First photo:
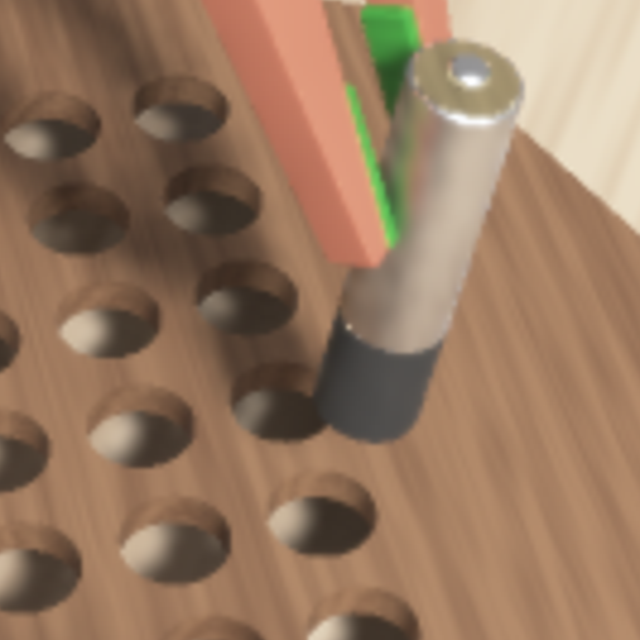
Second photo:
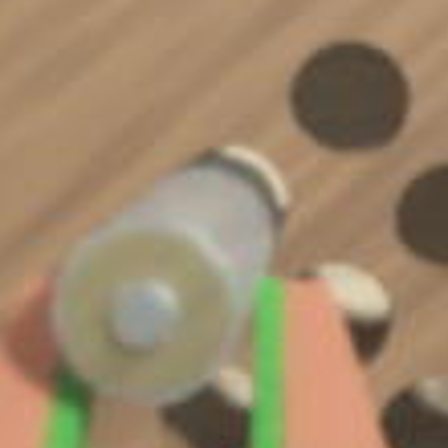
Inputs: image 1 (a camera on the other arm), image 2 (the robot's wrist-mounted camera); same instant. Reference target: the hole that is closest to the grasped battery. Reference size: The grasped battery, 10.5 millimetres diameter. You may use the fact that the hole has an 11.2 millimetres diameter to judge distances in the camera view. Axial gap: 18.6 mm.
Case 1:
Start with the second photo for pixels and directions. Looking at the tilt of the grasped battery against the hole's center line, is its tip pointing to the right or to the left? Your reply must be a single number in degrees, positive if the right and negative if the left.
3.0
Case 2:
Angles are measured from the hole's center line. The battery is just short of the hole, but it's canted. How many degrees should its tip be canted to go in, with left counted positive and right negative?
+3.0°
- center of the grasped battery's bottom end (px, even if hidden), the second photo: (218, 217)
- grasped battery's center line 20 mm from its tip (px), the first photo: (409, 264)
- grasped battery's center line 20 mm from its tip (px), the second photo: (192, 251)
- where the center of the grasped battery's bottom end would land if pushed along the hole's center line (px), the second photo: (225, 173)
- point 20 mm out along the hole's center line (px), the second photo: (220, 256)
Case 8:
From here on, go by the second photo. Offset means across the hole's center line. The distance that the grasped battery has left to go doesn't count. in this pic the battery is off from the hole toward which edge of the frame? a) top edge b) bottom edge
a
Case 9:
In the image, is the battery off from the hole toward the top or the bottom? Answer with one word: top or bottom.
top
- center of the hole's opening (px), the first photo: (321, 512)
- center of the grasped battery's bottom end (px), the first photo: (366, 403)
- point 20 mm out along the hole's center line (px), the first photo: (338, 383)
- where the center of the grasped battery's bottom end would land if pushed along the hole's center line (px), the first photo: (349, 522)
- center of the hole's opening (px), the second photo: (227, 205)
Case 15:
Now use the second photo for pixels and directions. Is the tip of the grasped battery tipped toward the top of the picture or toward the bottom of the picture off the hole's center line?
down
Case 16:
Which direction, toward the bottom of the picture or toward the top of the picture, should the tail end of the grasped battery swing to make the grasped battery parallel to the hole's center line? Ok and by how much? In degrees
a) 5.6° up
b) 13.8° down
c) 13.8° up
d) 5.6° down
d
